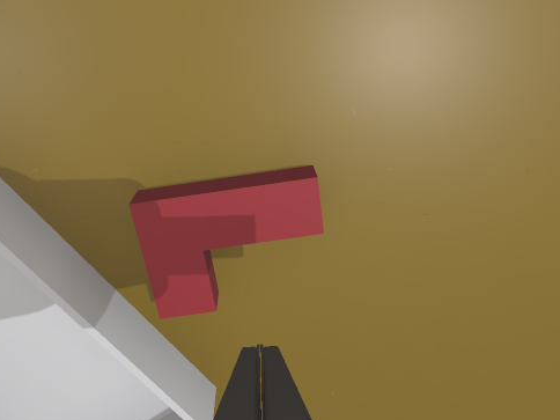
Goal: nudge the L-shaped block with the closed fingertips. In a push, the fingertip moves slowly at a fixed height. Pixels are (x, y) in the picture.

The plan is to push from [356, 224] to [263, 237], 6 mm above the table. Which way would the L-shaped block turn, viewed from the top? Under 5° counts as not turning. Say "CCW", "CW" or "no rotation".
no rotation
